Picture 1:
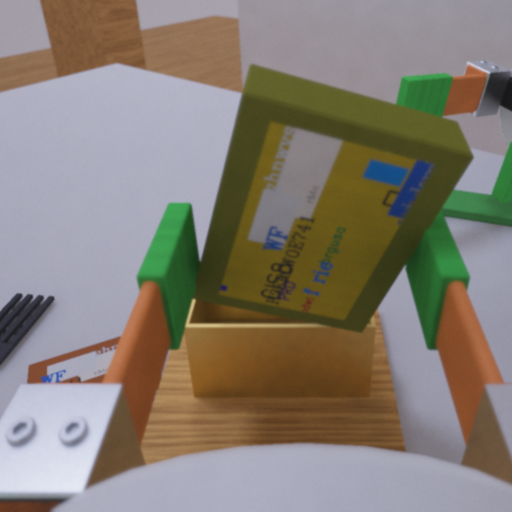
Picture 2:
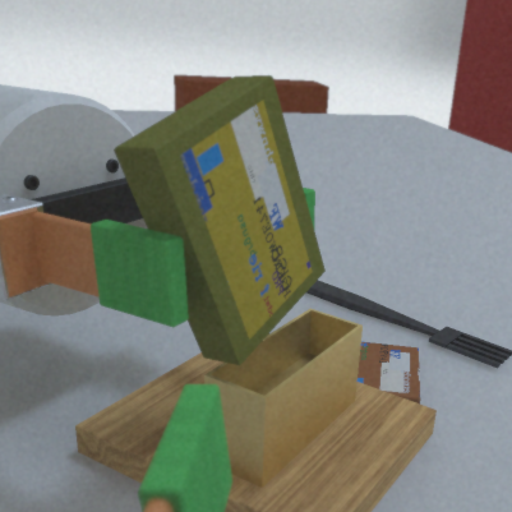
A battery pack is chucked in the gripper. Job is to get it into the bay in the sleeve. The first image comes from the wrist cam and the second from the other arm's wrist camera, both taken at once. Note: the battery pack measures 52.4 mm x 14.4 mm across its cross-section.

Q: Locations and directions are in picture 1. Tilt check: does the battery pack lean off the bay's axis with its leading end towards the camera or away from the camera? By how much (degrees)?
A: 11 degrees away
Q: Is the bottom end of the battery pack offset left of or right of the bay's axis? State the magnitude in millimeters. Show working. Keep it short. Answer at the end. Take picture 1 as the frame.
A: Leading end at (280, 297), bay at (281, 301)
Gap along the axis ≈ 10.3 mm
Pushed straight in, it lands at (280, 321)
Its miss has a component of 1.0 px left
Scale that way ≈ 3.05 px/mm
Offset = 1.0 / 3.05 = 0.3 mm
So: 0.3 mm left
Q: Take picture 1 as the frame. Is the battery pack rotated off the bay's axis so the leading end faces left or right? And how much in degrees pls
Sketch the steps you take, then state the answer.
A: Leading end at (280, 297)
50 mm back along its center line: (331, 176)
If it were straight, that would be at (275, 151)
The difference has a component of 53.2 px right
At about 3.9 px/mm, that's 53.2 / 3.9 = 13.6 mm
Its upper end leans asin(13.6 / 50) = 16° that way, so its leading end points left
So: 16 degrees left
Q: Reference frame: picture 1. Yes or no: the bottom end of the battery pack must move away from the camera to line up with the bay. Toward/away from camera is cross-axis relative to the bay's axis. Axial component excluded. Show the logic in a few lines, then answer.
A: Picture 1: leading end at (280, 297), bay at (281, 301)
Picture 2: leading end at (269, 313), bay at (290, 347)
Let g be the gap along the axis, d the offset away from picture 1's camera, and s the offset to the right in picture 1
s ≈ -0.3 mm
In picture 1 it looks 1.2 mm out along the axis: 0.72 g + 0.69 d = 1.2
In picture 2 it looks 11.3 mm out along the axis: 0.88 g - 0.23 d - 0.42 s = 11.3
Solving: g = 10.3 mm, d = -9.0 mm
So: yes
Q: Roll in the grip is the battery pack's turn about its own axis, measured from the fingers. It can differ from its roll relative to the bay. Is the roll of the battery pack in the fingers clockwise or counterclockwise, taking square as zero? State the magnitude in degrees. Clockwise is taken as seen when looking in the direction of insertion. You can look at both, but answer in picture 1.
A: 1 degree clockwise
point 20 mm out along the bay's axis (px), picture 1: (279, 253)
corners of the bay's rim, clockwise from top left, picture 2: (210, 374), (311, 310), (358, 325), (264, 395)
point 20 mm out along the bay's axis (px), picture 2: (293, 293)
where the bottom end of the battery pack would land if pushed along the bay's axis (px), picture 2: (267, 340)
